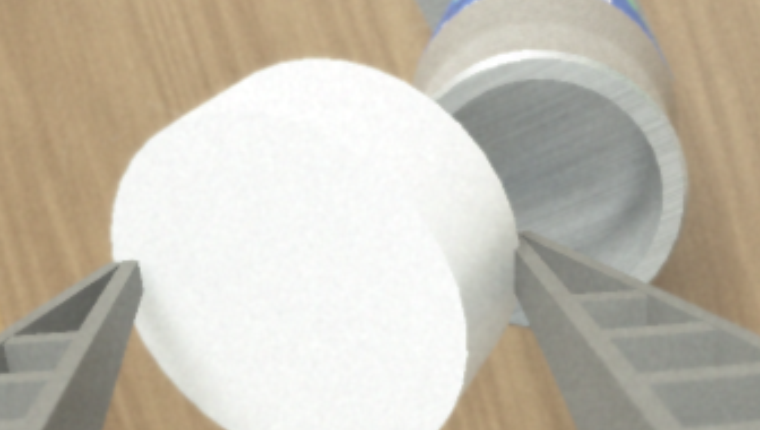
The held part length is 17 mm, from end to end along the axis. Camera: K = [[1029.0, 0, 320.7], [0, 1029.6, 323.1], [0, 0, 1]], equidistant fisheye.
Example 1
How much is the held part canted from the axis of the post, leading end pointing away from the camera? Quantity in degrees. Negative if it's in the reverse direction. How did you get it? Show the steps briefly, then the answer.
Leading end at [346, 235]
10 mm back along its center line: [305, 274]
If it were straight, that would be at [329, 269]
The difference has a component of 12.8 px away from the camera
At about 7.94 px/mm, that's 12.8 / 7.94 = 1.6 mm
Its back end leans asin(1.6 / 10) = 9° that way, so its leading end points toward the camera
So: -9
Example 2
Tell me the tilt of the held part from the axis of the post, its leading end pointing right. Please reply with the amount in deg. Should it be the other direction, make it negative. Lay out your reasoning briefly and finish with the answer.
Leading end at [346, 235]
10 mm back along its center line: [305, 274]
If it were straight, that would be at [329, 269]
The difference has a component of 22.9 px left
At about 8.8 px/mm, that's 22.9 / 8.8 = 2.6 mm
Its back end leans asin(2.6 / 10) = 15° that way, so its leading end points right
So: 15
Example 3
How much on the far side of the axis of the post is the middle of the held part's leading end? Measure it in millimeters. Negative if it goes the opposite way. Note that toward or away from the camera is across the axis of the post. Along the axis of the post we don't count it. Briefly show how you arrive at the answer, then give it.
Leading end at [346, 235], post at [541, 198]
Gap along the axis ≈ 11.2 mm
Pushed straight on, it lands at [361, 203]
Its miss has a component of 50.8 px away from the camera
Scale that way ≈ 7.24 px/mm
Offset = 50.8 / 7.24 = 7.0 mm
So: 7.0
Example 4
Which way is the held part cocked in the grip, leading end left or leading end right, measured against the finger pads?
right
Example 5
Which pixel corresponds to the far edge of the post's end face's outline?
[504, 321]
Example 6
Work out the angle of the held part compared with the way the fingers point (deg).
32
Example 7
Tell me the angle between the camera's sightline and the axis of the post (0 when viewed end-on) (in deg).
20
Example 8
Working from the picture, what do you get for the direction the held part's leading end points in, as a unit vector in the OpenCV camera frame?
[0.47, -0.50, 0.73]
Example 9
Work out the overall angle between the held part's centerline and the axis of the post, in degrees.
18
